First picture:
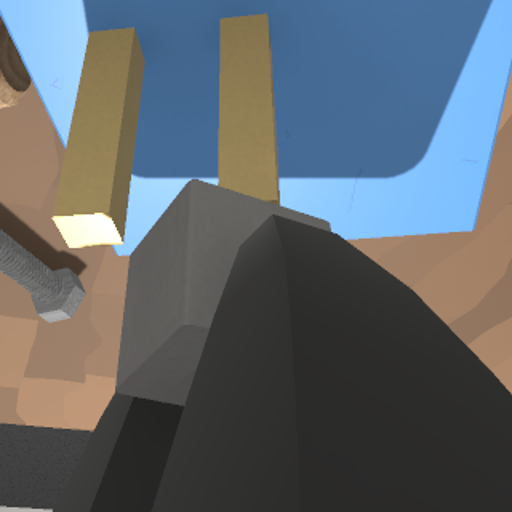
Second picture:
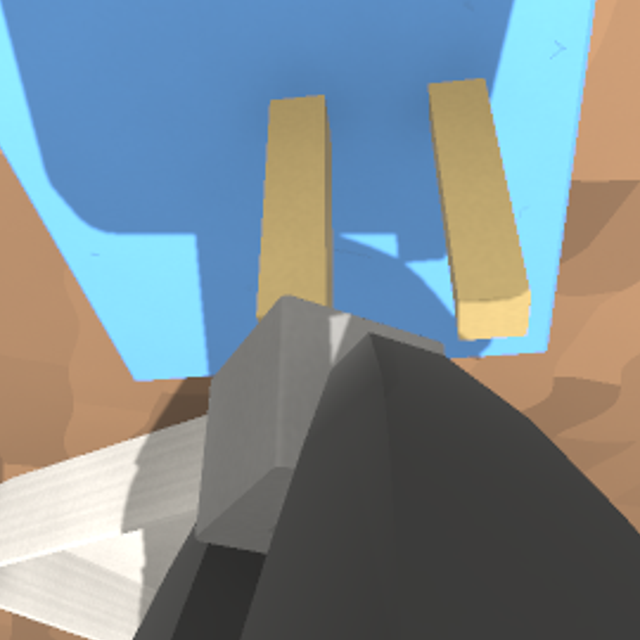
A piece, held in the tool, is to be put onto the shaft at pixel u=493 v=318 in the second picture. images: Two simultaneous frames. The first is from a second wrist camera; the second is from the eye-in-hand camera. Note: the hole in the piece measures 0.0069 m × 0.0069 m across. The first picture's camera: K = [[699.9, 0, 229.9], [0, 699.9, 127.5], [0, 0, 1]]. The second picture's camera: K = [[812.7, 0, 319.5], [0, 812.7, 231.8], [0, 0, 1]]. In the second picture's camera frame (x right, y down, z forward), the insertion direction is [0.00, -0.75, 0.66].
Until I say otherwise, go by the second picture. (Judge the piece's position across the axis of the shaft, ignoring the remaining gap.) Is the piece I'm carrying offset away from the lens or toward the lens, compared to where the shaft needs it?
It's offset away from the lens.
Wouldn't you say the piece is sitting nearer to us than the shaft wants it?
No
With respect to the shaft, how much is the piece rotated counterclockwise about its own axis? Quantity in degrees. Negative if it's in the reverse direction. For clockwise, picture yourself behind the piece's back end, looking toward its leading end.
-35
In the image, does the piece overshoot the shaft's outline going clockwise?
Yes.
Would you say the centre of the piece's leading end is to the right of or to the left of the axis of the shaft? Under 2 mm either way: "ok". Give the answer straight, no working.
Left
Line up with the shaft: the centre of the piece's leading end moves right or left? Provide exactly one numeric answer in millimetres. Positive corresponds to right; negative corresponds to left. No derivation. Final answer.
+15.8
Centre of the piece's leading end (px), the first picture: [227, 238]
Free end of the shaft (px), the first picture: [88, 231]
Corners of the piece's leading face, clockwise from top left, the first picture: [191, 175], [333, 220], [255, 290], [127, 255]
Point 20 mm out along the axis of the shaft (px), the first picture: [59, 412]
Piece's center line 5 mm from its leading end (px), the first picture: [226, 280]
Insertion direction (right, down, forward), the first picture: [0.00, -0.75, 0.66]
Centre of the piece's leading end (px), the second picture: [323, 361]
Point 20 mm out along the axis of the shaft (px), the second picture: [531, 536]
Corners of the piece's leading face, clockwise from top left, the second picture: [283, 290], [447, 341], [356, 418], [208, 380]
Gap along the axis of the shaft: 2.8 mm
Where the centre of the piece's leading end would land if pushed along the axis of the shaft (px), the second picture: [323, 336]
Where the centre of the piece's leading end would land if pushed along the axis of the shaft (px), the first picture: [227, 216]
